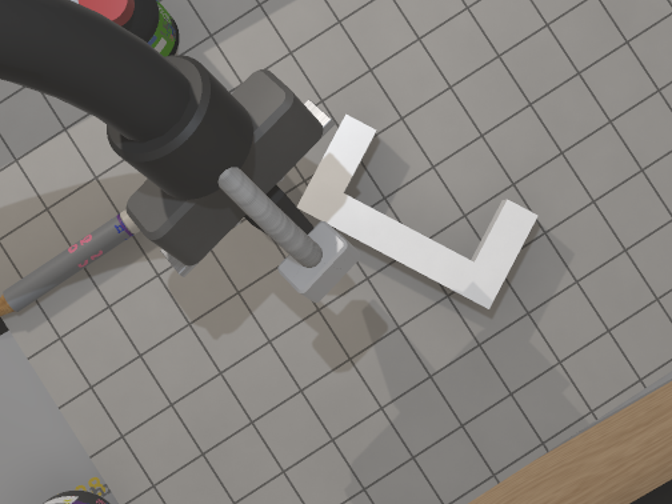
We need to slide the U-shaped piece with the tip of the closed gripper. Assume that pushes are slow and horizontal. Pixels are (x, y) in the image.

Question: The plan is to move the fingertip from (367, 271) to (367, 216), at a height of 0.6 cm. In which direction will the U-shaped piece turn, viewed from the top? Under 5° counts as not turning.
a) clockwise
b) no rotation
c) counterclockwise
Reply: a

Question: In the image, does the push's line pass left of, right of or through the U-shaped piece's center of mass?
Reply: Left of it

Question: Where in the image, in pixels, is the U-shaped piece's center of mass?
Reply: (409, 224)

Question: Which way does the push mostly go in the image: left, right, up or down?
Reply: up
